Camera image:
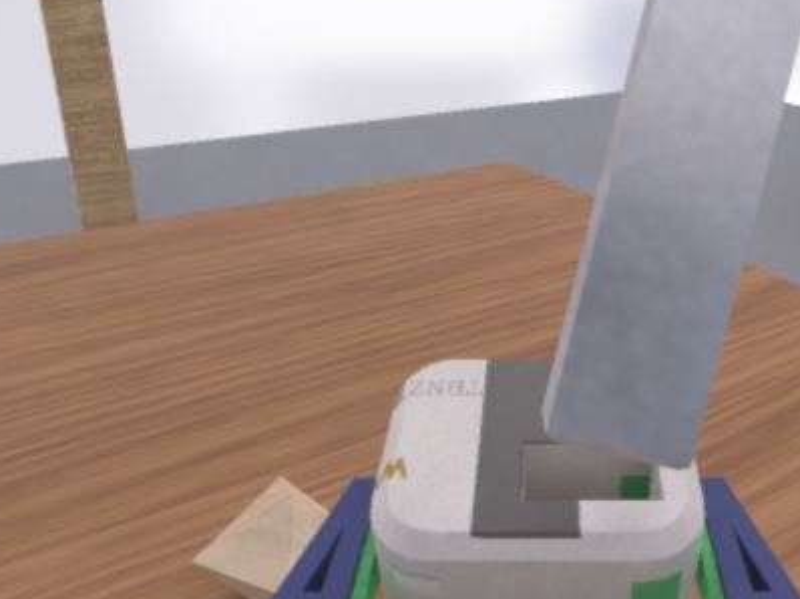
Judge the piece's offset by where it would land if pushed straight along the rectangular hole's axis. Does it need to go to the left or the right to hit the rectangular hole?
left
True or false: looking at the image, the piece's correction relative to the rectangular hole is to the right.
False
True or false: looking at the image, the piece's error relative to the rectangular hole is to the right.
True
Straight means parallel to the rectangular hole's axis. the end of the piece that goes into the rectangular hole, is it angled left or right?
left
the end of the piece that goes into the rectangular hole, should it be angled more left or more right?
right
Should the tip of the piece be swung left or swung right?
It should be swung right.
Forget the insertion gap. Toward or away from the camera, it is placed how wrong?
Too much toward the camera
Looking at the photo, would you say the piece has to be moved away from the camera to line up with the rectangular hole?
Yes
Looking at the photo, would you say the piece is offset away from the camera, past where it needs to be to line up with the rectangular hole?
No
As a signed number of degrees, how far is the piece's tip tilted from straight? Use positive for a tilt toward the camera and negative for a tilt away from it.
+30°
